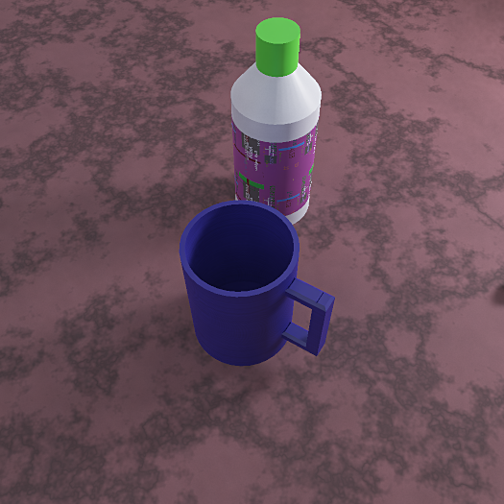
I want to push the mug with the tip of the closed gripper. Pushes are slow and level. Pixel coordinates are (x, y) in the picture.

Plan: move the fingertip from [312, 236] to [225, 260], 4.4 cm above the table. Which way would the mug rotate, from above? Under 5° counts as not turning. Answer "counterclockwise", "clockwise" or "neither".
counterclockwise
